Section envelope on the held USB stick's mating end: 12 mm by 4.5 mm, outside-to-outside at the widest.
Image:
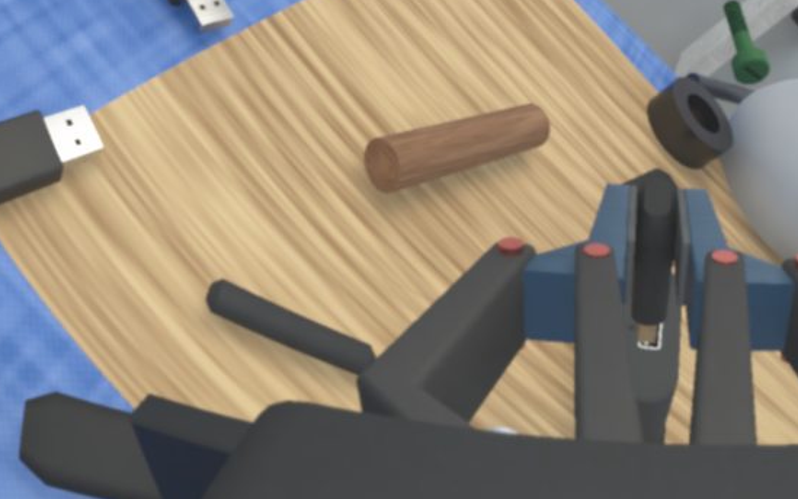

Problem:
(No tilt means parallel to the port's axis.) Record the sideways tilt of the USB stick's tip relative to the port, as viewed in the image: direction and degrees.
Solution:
Right, 4°
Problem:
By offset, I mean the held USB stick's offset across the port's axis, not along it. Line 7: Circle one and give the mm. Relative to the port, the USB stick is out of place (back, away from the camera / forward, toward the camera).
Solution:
Forward, toward the camera, 11.9 mm
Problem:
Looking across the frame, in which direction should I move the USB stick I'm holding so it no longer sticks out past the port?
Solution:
To the right.
